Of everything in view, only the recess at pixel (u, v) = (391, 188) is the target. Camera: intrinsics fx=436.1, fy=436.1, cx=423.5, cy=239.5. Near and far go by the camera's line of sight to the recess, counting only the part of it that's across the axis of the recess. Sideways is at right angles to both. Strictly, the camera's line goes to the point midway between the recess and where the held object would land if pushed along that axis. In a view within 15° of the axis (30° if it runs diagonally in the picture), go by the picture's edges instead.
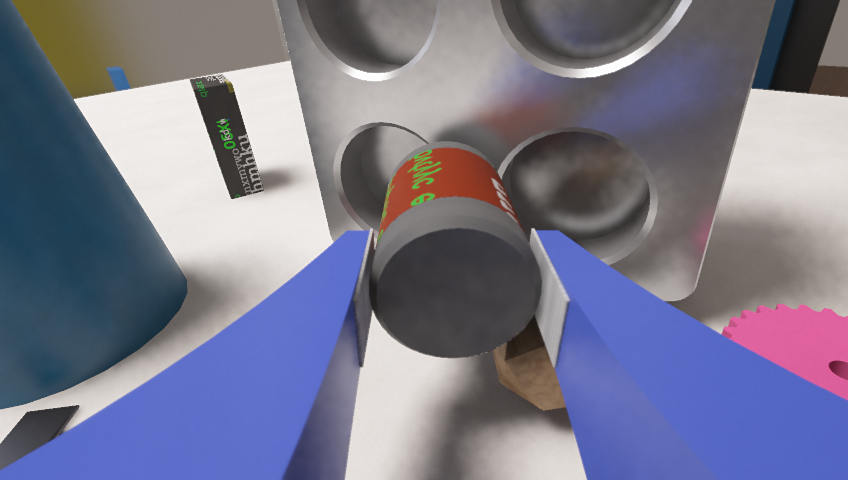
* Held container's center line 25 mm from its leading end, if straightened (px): (415, 229)
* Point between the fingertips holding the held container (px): (451, 257)
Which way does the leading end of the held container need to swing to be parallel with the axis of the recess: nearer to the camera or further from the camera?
Nearer
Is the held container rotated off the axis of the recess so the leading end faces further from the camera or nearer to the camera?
Further
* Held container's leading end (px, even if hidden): (444, 196)
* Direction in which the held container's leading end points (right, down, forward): [0.00, -0.47, 0.88]
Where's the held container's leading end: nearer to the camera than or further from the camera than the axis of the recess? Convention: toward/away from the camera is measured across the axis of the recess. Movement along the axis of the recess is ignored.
Nearer
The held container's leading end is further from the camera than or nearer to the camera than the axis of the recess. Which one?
Nearer
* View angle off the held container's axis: 22.6°
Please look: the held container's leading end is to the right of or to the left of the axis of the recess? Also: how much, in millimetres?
15.9 mm right
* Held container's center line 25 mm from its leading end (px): (448, 228)
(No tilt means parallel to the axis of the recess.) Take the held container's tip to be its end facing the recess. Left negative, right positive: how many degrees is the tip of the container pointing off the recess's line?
-14.6°
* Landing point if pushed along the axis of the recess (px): (452, 186)
